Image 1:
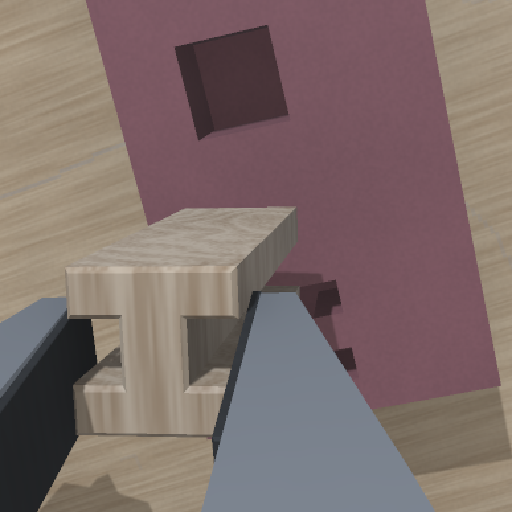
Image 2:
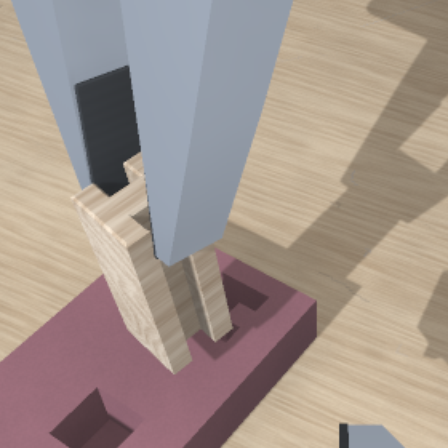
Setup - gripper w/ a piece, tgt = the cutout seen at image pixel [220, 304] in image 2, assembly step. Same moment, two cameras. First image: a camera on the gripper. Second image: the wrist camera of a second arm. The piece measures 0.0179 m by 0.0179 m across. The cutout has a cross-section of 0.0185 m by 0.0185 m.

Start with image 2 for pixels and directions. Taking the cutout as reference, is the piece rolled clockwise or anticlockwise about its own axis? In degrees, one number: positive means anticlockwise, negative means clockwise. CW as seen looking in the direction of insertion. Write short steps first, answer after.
Across its tip, its midline runs from (152, 351) to (207, 309)
Matched to the cutout, that would run from (157, 355) to (202, 306)
So it's rolled about 11° clockwise
Answer: -11

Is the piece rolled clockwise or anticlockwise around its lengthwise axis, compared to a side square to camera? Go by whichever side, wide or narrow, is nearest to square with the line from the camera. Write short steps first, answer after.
Across its tip, its midline runs from (152, 351) to (207, 309)
Square to the camera, that would run from (146, 341) to (214, 319)
So it's rolled about 24° anticlockwise
Answer: Anticlockwise

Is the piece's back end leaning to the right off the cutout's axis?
No

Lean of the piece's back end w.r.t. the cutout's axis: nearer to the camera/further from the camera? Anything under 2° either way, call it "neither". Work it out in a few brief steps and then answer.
If it were straight, the piece would be seen about 40° from end-on
It's seen about 35° from end-on
Its back end leans 40 - 35 = 5° nearer to the camera, so its tip points further from the camera
Answer: Nearer

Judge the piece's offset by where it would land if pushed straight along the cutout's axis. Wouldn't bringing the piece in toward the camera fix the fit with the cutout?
No

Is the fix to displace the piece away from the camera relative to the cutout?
Yes
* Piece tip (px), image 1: (243, 263)
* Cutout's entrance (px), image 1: (295, 339)
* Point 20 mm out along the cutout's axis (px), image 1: (283, 390)
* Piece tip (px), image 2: (180, 330)
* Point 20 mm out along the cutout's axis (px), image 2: (212, 250)
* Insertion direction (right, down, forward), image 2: [0.01, 0.62, 0.78]
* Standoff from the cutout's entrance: 9.8 mm
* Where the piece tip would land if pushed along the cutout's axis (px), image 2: (185, 354)
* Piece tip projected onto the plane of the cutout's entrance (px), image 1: (252, 246)

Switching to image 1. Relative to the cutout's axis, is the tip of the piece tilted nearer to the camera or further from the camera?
Further

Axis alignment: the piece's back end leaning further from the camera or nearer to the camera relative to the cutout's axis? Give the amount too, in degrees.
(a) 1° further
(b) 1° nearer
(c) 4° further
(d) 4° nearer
d
